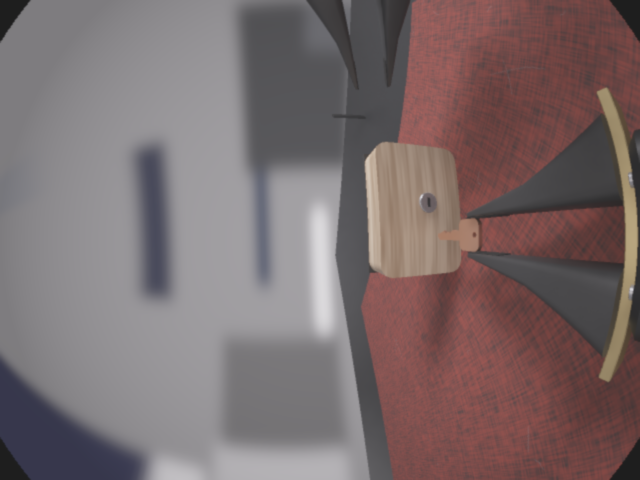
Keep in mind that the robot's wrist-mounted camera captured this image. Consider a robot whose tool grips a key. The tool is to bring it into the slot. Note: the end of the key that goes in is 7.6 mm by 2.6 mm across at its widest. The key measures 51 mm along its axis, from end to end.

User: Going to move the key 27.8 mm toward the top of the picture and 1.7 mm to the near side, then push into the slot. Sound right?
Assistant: Yes. It's already straight, so go ahead.

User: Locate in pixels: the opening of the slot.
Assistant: (429, 202)

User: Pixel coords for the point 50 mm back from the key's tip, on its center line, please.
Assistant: (479, 234)

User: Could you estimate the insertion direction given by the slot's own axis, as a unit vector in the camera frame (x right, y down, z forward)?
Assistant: [-0.07, -0.02, 1.00]

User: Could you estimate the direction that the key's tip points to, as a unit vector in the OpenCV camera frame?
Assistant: [-0.07, -0.02, 1.00]

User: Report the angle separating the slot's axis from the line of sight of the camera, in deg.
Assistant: 32°

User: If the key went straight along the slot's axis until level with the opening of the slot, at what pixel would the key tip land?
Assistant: (435, 235)

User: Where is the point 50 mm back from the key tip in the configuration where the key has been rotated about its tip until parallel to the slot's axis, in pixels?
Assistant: (479, 234)

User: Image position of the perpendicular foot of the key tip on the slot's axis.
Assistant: (432, 201)
